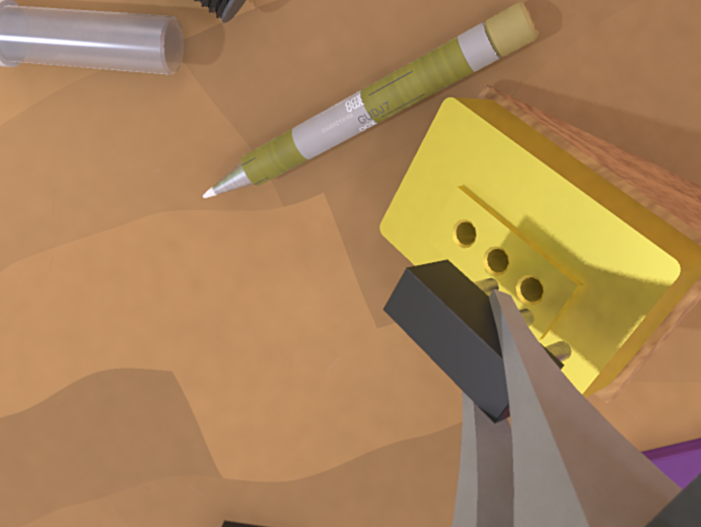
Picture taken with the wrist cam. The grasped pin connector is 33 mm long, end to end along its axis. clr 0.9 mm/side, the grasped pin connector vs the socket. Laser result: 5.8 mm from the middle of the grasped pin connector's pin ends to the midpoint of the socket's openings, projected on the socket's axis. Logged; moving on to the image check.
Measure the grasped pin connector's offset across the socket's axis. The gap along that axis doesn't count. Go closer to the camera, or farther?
Farther.
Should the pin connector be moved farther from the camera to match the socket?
Yes
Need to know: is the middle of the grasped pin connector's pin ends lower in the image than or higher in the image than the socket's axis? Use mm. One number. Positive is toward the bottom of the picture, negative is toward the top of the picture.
15.9
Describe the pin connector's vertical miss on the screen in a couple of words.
Too far down
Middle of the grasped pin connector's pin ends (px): (525, 317)
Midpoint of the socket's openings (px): (496, 261)
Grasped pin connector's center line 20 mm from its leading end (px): (480, 332)
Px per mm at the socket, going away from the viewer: 3.3
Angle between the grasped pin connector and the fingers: 50°
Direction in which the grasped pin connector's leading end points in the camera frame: [0.73, -0.13, 0.68]
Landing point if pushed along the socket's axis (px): (537, 313)
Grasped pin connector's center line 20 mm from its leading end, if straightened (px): (480, 332)
